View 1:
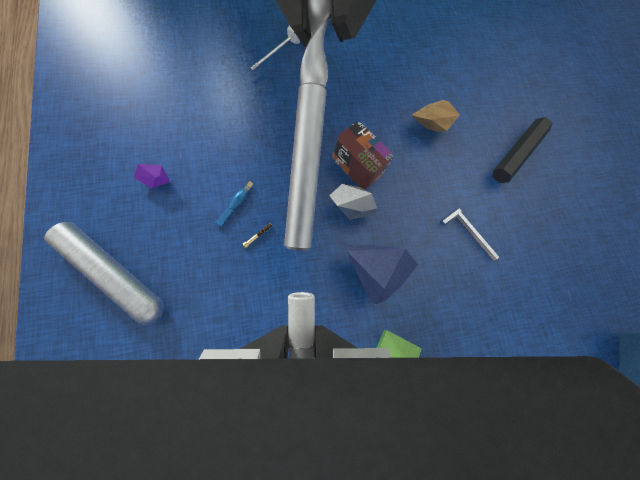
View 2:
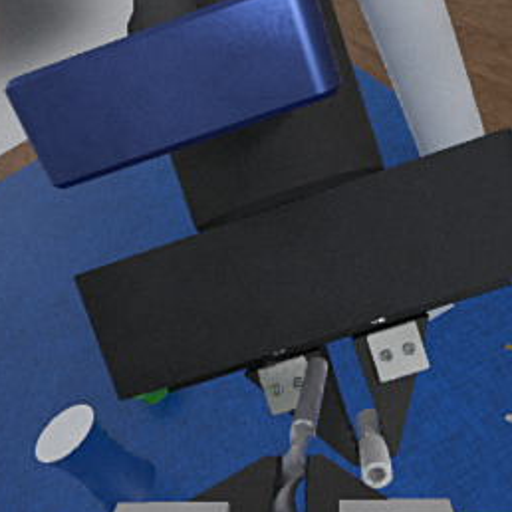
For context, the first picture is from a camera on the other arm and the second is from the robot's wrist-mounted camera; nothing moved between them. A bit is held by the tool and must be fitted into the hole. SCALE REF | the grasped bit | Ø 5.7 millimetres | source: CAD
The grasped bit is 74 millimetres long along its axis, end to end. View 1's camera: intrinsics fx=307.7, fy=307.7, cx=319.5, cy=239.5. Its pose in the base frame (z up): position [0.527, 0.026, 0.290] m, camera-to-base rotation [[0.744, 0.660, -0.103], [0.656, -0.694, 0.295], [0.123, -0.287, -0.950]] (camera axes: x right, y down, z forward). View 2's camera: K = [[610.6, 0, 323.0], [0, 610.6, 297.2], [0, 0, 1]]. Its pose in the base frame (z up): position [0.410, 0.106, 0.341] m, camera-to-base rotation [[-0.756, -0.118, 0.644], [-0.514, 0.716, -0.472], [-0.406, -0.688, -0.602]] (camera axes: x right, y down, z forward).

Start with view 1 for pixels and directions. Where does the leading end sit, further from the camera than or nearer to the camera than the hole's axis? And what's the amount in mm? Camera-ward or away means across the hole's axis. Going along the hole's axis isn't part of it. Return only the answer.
55.6 mm nearer
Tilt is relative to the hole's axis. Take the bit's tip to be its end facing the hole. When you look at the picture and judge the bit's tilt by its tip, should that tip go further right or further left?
The tip should go further right.
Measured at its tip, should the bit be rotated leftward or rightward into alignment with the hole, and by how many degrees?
Rightward, 6°
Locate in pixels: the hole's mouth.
[301, 295]
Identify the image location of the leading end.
[297, 249]
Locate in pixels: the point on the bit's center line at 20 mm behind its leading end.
[306, 152]
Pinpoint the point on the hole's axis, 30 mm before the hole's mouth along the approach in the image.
[300, 219]
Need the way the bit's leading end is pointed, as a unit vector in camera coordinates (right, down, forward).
[-0.10, 0.99, 0.07]
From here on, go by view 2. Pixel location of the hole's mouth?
[377, 475]
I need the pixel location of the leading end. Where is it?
[317, 365]
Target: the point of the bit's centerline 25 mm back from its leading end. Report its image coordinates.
[307, 412]
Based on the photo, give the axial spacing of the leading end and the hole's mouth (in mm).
24.4
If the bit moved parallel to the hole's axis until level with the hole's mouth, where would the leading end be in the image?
[317, 333]
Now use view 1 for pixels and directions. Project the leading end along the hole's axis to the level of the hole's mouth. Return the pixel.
[298, 361]
